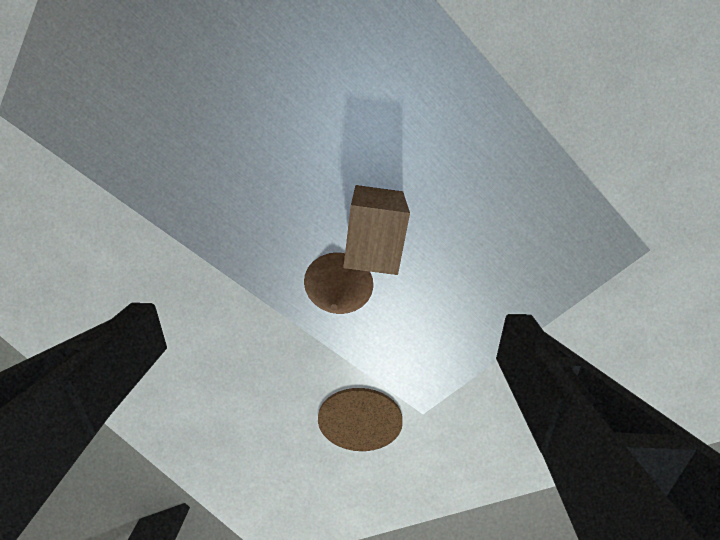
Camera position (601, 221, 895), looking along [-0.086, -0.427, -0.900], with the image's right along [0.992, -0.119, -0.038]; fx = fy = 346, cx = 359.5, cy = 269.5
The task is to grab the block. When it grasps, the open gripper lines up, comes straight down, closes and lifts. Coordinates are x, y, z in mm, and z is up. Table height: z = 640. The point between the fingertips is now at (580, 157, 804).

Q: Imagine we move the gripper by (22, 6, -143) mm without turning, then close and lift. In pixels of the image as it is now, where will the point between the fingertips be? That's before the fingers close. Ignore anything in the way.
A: (384, 196)

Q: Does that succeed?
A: Yes
